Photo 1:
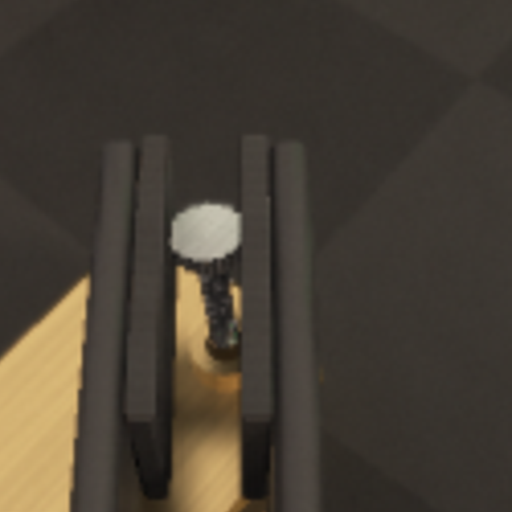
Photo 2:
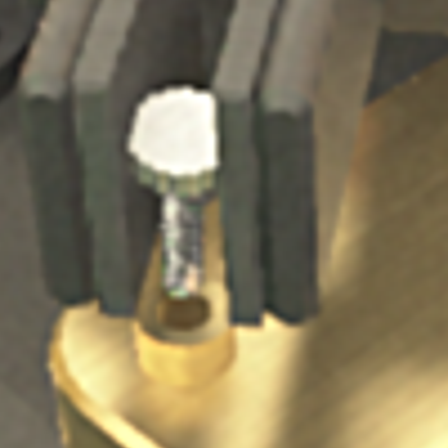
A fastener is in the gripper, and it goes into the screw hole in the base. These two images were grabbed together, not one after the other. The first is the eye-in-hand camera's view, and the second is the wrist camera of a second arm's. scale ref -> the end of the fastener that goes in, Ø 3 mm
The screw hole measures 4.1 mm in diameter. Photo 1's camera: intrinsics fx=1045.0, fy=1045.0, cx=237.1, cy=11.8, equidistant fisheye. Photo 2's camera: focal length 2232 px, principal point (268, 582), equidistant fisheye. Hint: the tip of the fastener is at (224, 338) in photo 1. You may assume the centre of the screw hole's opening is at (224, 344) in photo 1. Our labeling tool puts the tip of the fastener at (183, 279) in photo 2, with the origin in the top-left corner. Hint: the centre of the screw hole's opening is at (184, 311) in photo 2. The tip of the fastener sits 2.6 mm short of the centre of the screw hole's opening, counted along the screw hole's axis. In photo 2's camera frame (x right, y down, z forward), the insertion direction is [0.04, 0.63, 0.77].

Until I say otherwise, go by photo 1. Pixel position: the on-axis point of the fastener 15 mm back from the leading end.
(208, 241)
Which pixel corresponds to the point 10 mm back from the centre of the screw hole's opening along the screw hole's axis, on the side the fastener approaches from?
(223, 299)
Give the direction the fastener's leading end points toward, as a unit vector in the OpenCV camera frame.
[0.09, 0.81, 0.57]
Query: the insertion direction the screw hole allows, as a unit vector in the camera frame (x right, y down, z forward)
[0.00, 0.70, 0.71]
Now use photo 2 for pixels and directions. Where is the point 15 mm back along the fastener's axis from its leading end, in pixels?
(182, 144)
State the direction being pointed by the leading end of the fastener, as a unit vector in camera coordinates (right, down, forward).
[-0.03, 0.48, 0.88]
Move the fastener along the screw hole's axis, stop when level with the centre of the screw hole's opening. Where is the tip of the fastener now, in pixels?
(185, 306)
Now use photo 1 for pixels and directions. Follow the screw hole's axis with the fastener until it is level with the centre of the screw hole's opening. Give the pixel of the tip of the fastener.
(224, 349)
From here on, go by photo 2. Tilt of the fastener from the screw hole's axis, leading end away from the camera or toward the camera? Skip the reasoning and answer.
Away
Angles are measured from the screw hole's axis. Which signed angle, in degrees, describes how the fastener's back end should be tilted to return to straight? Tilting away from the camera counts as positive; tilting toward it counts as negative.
+11°
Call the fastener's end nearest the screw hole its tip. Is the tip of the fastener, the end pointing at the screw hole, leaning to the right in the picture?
No
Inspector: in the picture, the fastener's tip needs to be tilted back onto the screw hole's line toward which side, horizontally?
Right
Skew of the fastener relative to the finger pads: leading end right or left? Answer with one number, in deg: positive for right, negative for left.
-5
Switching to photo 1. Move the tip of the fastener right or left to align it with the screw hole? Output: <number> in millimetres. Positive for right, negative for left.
0.0
